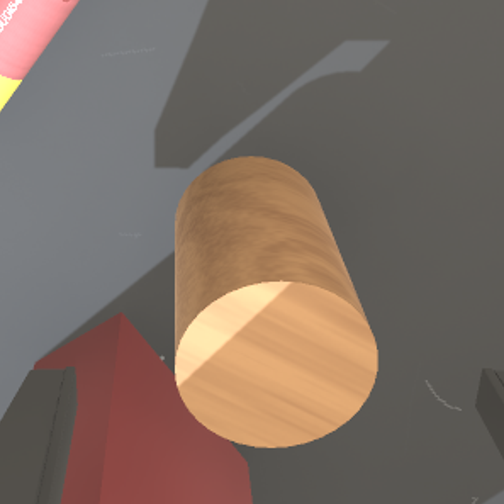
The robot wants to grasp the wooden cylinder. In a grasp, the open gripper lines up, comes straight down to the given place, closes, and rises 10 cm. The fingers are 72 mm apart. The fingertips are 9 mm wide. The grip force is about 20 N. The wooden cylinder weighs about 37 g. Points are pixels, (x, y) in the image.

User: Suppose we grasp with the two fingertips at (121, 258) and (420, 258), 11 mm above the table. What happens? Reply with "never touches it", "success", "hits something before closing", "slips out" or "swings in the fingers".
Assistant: success
